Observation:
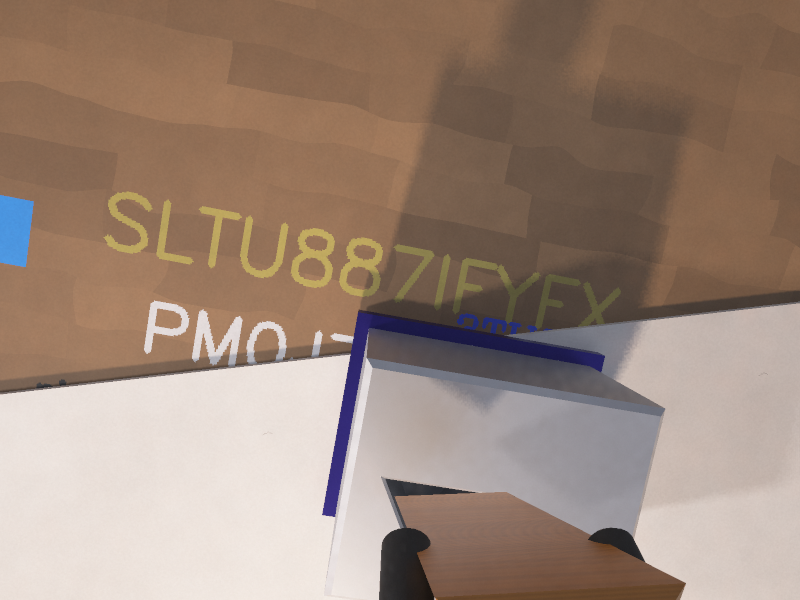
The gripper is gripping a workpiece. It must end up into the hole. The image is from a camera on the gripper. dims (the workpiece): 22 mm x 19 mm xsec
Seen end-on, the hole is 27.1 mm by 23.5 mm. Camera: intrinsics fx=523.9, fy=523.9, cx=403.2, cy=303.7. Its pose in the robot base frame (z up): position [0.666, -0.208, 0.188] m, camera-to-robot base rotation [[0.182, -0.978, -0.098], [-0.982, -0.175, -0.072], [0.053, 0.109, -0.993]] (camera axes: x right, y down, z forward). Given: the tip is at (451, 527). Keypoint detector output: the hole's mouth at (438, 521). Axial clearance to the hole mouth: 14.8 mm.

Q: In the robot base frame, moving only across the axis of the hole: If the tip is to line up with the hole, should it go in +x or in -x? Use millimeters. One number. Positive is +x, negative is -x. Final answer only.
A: -7.0
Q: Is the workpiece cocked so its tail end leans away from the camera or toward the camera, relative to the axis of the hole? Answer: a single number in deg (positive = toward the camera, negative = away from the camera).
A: +18
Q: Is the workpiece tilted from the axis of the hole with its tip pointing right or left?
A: left
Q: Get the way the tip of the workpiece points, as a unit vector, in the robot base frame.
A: [-0.32, -0.04, -0.95]
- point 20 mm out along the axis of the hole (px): (451, 577)
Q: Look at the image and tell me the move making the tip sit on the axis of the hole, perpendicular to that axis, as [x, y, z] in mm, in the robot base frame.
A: [-7.0, -0.6, 0.0]
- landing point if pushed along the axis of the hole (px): (441, 492)
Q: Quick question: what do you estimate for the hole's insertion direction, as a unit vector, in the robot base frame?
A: [0.00, 0.00, -1.00]
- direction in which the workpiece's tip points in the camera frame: [-0.07, 0.21, 0.97]
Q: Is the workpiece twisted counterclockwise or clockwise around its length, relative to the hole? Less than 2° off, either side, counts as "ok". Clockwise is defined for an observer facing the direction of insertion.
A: counterclockwise
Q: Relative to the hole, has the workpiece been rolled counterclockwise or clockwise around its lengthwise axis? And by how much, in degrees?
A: counterclockwise, 11°
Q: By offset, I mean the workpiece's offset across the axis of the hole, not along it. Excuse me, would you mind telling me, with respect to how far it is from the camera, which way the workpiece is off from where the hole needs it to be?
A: Too near the camera
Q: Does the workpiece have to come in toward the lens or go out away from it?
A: out
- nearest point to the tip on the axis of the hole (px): (447, 561)
